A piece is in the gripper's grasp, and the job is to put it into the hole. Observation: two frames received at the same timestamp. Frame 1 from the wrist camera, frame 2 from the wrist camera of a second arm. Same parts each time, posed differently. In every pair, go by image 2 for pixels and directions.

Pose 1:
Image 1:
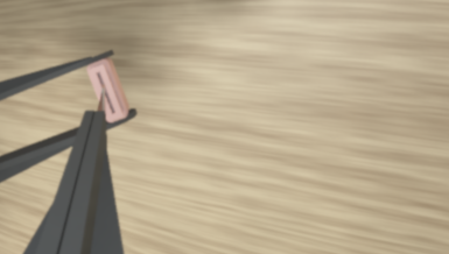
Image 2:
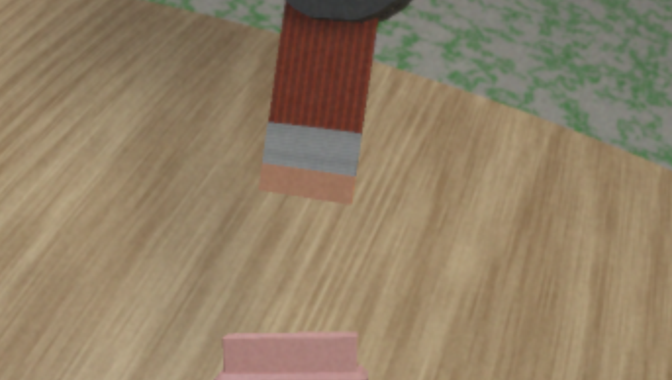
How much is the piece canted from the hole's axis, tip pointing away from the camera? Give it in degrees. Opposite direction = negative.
4
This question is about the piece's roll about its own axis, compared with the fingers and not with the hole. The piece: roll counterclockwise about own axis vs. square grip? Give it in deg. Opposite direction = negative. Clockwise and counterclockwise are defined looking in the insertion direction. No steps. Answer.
0

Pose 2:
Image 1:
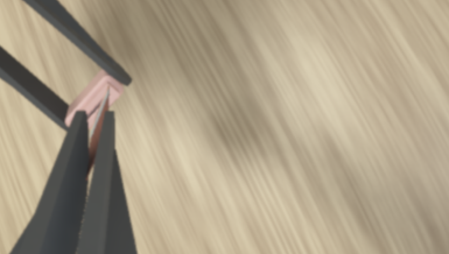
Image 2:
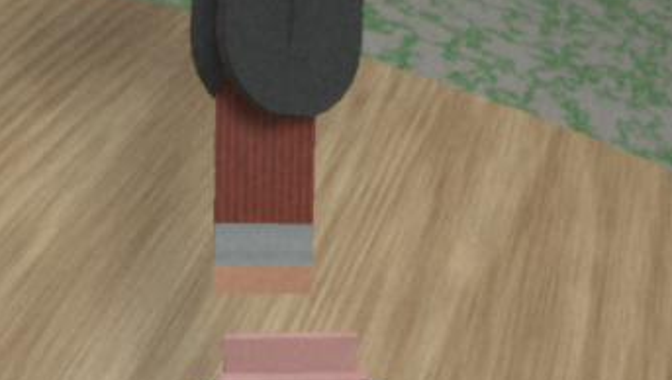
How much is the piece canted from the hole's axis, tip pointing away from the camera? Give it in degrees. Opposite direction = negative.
-1
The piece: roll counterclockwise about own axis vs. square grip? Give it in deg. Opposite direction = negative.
-21

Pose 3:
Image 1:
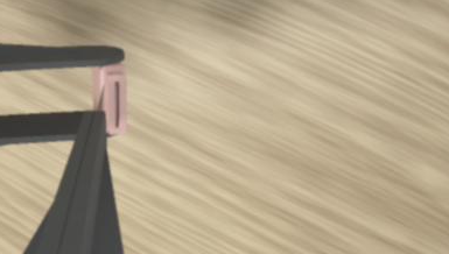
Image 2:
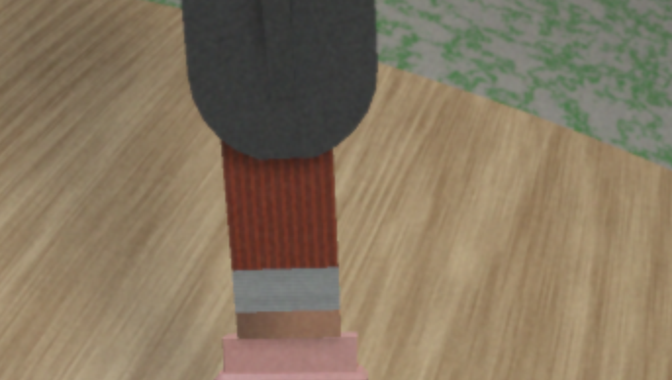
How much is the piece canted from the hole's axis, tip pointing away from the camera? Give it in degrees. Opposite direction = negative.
14
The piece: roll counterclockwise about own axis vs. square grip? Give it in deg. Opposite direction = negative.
0

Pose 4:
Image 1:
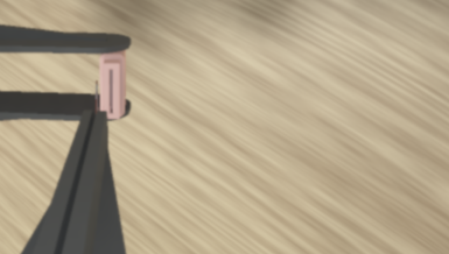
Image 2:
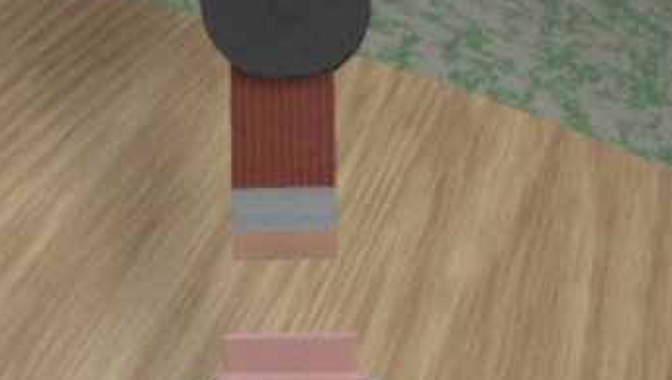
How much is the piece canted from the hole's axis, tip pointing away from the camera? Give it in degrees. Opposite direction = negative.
-4
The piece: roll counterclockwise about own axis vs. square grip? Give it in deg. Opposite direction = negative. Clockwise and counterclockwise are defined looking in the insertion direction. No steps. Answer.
0
